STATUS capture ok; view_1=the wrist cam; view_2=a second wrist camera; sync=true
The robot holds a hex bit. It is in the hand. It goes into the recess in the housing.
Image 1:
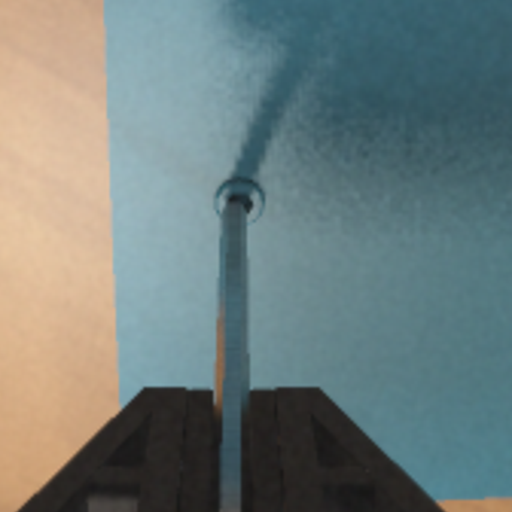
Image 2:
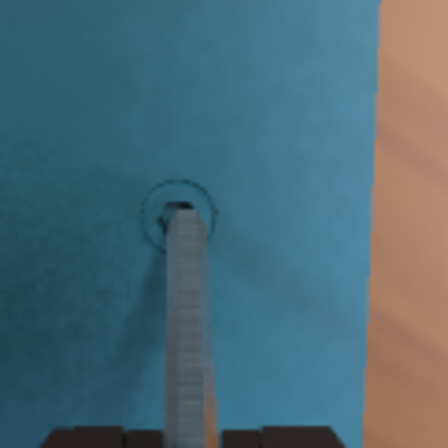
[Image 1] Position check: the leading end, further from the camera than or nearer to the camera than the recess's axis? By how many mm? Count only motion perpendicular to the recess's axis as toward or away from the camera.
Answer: 0 mm
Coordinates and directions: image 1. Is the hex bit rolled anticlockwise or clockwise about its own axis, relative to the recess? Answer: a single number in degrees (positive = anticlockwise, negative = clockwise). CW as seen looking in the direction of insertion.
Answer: 0
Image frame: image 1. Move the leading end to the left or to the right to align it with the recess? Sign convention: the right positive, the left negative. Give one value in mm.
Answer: +1
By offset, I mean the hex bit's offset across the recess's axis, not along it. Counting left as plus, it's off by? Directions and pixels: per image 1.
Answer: 1 mm
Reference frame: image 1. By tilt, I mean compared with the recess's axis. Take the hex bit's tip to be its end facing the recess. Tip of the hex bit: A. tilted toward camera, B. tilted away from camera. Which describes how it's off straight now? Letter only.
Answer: B
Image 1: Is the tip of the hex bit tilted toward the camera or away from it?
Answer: away
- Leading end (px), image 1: x=233, y=211
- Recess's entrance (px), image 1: x=239, y=204
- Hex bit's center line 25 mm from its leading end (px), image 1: x=233, y=293
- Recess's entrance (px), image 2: x=178, y=220
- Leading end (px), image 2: x=187, y=225
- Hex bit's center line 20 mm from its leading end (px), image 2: x=188, y=302
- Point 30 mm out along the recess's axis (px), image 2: x=176, y=323
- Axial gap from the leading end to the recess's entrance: 2 mm
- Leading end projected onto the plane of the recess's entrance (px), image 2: x=187, y=219
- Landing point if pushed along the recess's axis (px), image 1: x=233, y=205
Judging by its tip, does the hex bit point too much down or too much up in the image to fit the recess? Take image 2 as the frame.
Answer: up
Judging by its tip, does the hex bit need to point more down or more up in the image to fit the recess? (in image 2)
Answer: down
